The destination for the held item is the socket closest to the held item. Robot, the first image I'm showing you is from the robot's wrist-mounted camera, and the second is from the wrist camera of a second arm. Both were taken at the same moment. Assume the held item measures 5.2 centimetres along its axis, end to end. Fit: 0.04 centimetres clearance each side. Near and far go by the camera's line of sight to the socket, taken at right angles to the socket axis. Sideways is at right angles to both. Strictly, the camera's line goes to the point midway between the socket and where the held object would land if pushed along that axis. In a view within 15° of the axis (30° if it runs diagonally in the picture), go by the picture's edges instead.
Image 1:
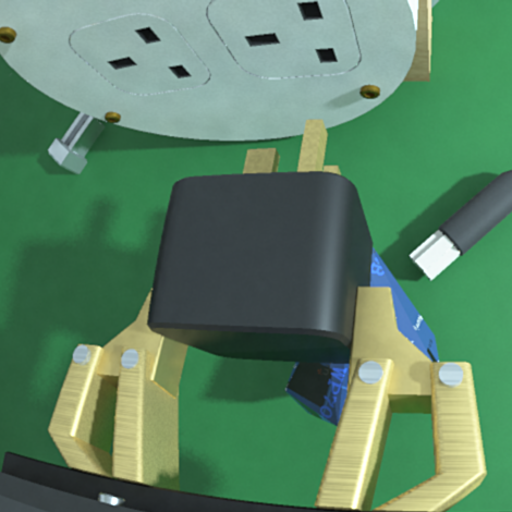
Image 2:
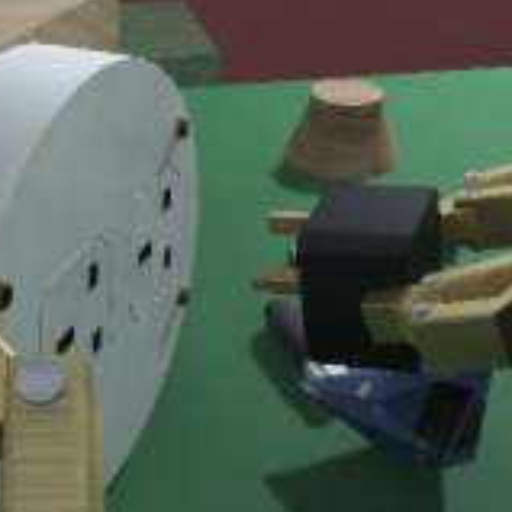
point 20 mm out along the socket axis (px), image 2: (213, 255)
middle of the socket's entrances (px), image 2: (154, 242)
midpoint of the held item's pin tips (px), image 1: (290, 150)
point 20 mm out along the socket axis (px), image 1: (276, 96)
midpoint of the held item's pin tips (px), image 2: (262, 266)
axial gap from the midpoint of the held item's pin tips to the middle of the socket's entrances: 34.7 mm
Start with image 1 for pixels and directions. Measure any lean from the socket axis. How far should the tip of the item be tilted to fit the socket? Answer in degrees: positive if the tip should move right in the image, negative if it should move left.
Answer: -3°
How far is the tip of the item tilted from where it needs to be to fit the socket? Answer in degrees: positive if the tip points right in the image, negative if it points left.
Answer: +3°
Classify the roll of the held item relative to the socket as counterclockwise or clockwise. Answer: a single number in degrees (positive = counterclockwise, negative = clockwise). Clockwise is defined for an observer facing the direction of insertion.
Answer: -1
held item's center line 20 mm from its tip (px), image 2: (324, 271)
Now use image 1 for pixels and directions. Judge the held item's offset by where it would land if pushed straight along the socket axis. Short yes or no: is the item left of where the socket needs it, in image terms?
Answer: No
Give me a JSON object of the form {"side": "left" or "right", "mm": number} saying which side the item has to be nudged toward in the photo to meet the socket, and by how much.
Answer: {"side": "left", "mm": 5.8}
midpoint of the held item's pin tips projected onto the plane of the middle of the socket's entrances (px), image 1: (305, 42)
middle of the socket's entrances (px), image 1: (286, 37)
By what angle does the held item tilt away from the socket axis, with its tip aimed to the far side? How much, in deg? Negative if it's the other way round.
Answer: 8
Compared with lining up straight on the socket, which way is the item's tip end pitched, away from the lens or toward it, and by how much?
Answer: Away from the lens, 8°
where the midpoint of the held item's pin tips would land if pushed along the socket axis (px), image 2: (161, 245)
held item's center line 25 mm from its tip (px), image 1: (277, 238)
